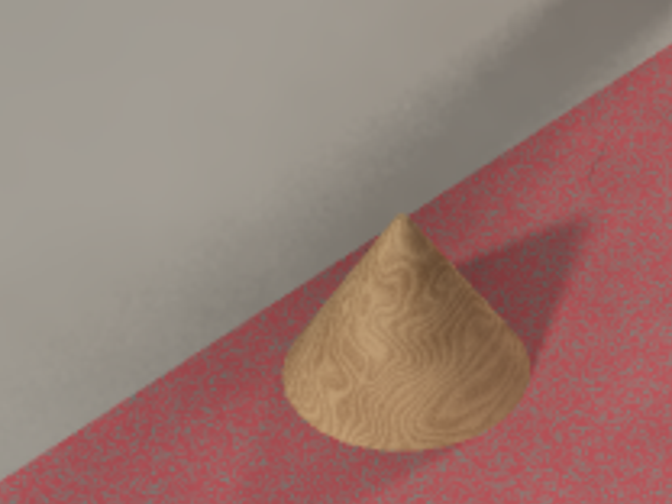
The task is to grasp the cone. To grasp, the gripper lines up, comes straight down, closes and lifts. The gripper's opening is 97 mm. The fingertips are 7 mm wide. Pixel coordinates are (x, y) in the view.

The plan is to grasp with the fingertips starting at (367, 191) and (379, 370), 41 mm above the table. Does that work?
No
